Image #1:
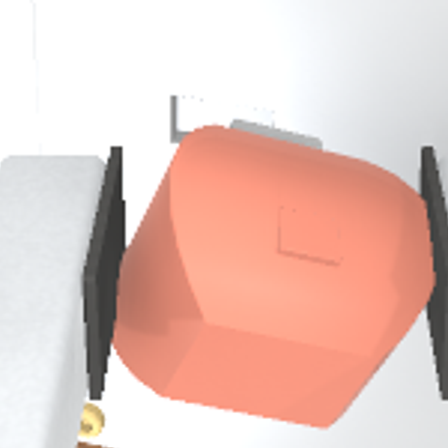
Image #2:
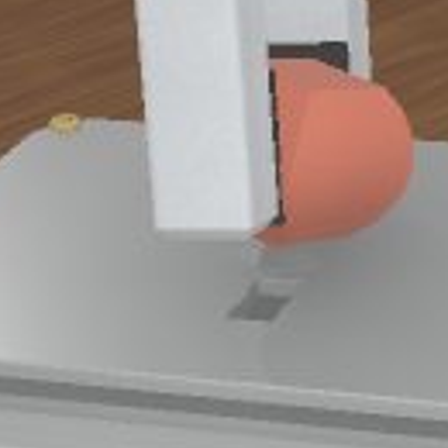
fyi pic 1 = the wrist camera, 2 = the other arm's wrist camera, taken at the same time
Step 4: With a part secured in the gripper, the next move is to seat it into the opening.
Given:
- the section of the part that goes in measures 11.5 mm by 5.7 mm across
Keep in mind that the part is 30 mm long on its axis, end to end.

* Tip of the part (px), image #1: [269, 141]
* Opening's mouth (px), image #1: [221, 127]
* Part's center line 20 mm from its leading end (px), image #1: [269, 289]
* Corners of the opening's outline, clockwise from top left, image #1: [171, 95], [272, 112], [270, 160], [171, 142]
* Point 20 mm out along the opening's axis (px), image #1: [172, 234]
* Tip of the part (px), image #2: [267, 259]
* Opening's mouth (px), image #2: [264, 299]
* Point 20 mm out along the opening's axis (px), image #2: [251, 179]
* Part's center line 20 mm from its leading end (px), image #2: [296, 137]
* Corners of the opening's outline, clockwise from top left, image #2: [257, 278], [301, 282], [271, 321], [225, 317]
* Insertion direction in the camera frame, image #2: [0.03, 0.89, 0.45]
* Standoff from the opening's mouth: 3.3 mm
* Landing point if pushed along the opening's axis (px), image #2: [269, 278]
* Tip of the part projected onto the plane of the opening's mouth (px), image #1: [275, 125]

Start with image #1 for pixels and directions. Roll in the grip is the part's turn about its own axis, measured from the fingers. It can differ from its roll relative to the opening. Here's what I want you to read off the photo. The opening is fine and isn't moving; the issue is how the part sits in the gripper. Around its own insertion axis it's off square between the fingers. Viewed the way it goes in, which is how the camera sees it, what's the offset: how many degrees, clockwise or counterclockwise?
20 degrees clockwise

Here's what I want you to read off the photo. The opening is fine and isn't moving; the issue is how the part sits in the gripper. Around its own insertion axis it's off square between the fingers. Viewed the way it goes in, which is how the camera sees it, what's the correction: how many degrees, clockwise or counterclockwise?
20 degrees counterclockwise

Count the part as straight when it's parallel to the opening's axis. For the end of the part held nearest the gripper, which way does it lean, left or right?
right

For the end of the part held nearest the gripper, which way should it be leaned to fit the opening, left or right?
left

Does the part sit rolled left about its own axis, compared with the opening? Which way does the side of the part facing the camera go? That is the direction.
No

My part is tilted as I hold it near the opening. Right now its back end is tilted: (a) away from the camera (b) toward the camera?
a

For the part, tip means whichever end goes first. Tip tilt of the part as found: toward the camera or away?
As found, the tip is tilted 9° toward the camera.

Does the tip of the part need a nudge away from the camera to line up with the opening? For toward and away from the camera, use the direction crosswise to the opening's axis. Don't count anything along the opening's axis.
Yes

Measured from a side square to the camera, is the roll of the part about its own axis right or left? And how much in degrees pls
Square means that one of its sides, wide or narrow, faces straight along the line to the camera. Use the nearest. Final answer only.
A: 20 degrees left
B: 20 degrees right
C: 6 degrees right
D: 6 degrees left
B

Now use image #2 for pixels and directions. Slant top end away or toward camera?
toward

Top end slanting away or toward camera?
away
